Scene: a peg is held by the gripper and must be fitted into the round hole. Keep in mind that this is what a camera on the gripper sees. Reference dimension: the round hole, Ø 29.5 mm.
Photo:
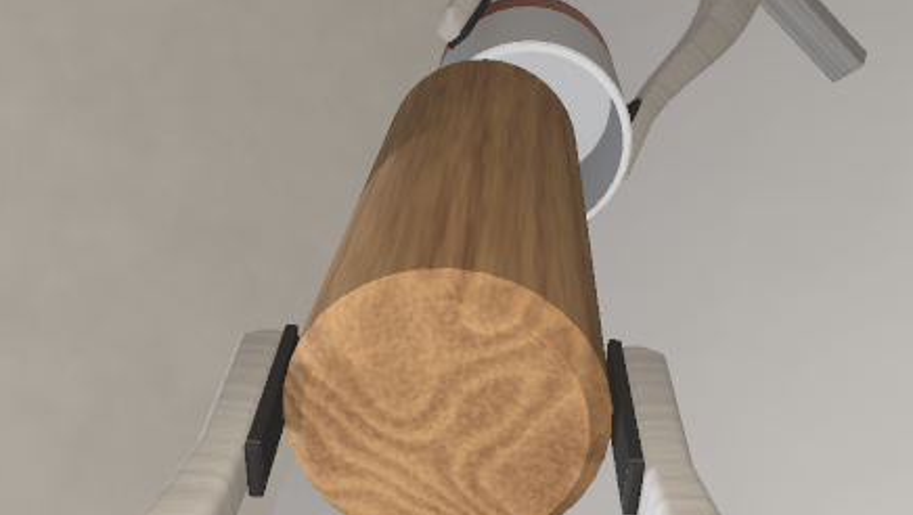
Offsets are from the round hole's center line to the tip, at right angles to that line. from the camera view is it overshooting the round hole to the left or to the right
to the left
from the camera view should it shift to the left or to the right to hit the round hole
to the right
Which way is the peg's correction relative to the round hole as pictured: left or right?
Right
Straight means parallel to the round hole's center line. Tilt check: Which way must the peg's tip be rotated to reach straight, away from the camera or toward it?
The tip must be rotated 2° toward the camera.
